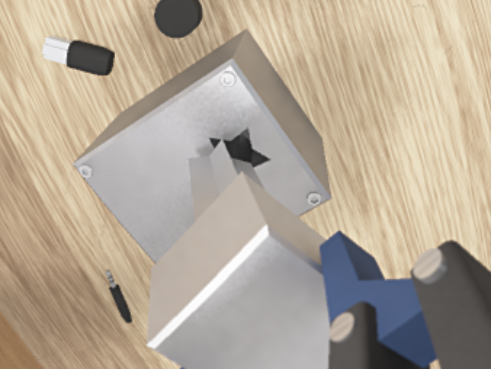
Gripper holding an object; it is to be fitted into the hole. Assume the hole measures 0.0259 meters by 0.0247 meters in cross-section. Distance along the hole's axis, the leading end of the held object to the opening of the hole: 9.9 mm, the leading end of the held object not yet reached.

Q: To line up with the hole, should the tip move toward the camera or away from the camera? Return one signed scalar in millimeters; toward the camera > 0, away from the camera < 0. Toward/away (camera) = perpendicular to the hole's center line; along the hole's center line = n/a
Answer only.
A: 2

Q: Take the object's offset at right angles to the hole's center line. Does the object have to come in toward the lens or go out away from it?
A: in

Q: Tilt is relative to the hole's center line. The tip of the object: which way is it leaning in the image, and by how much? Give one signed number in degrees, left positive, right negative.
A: 10°

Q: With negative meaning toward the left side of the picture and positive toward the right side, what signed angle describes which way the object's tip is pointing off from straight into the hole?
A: -10°

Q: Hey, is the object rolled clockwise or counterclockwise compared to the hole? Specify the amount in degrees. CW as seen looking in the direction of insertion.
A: 13° counterclockwise

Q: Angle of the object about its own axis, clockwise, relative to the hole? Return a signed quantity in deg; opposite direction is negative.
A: -13

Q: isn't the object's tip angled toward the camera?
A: no

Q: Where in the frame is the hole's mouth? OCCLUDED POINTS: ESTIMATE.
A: [236, 158]

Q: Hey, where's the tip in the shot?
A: [218, 170]

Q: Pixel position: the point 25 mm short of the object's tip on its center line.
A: [225, 191]

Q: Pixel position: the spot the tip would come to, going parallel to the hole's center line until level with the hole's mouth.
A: [221, 159]

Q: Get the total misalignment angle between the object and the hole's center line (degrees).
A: 16
